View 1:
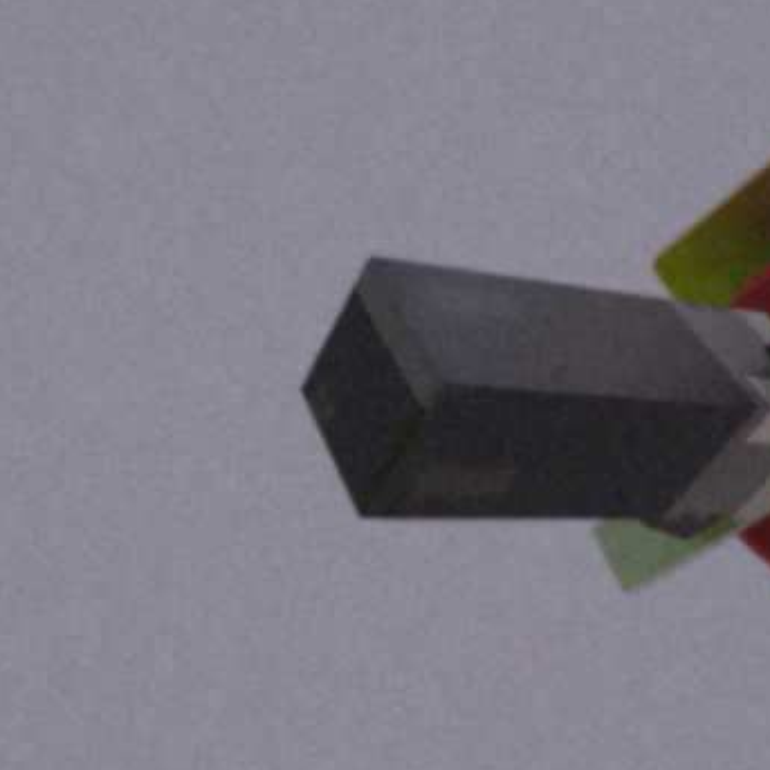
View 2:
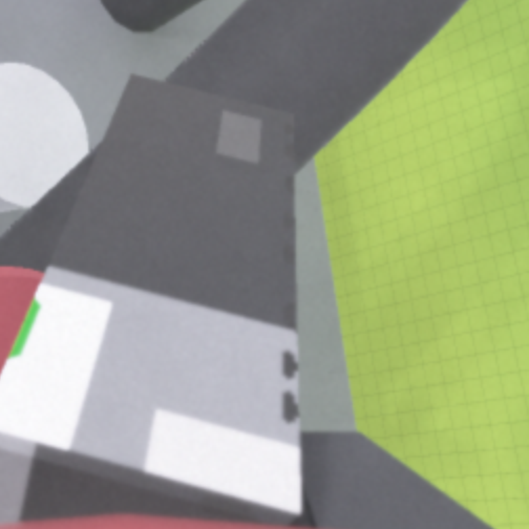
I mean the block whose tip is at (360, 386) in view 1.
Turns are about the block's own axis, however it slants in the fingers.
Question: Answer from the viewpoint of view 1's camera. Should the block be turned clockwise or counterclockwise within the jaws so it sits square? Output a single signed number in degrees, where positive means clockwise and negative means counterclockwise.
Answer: 12
